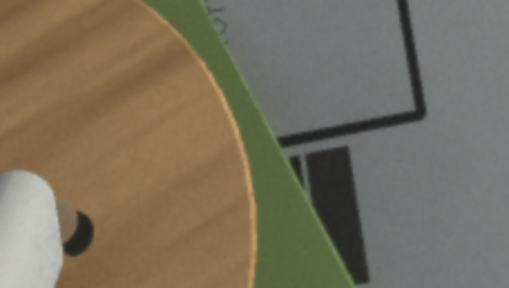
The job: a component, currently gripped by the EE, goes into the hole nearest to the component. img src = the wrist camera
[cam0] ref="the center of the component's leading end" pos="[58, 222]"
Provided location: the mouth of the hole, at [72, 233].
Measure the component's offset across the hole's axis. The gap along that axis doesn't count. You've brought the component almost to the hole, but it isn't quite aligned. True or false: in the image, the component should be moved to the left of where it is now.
True

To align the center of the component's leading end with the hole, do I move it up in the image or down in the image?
down

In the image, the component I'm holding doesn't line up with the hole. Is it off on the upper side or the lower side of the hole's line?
upper

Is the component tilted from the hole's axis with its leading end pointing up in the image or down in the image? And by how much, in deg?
Can't tell exactly from this view: somewhere between 17 degrees up and 42 degrees down. A closer look or another angle would help.

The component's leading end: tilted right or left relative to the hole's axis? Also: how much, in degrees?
Unclear from this view: somewhere between 25 degrees left and 34 degrees right. I'd look again from closer, or from another side.

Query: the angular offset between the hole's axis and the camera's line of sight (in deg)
13

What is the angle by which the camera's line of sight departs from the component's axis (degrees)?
17

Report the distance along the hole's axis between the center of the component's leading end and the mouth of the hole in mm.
Hard to tell from nearly end-on: probably 4 to 22 mm. A side view would settle it.

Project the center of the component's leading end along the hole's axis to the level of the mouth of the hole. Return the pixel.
[79, 222]
